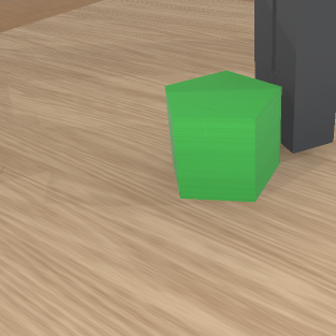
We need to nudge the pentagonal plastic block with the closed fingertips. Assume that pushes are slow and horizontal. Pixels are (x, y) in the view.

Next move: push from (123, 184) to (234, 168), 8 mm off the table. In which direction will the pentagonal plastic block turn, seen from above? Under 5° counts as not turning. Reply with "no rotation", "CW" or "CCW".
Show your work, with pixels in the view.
In the view, it goes mostly right.
The center of mass is at (221, 134). Projected to the push's height, it's at (222, 153).
The push's line passes below the center of mass.
Pushing right, below the center of mass, turns it counterclockwise.
Answer: CCW
